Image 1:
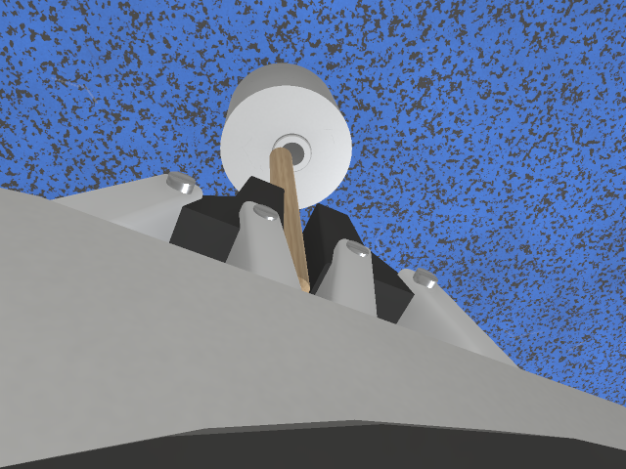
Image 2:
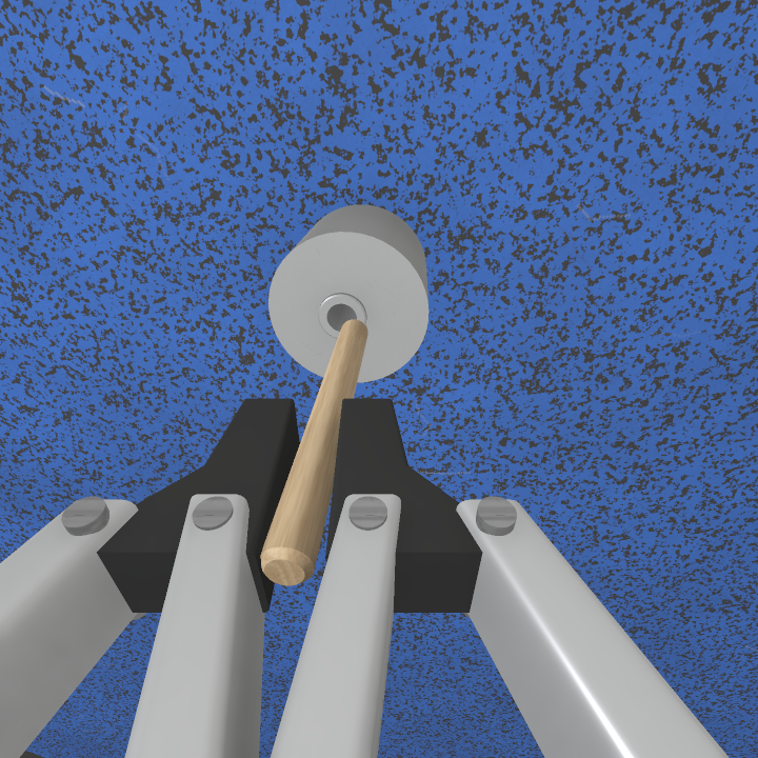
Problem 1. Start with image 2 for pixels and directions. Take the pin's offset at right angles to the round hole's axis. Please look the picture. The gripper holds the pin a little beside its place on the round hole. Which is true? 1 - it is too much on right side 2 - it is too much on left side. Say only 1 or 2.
1
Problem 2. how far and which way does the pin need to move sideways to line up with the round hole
4.3 mm left
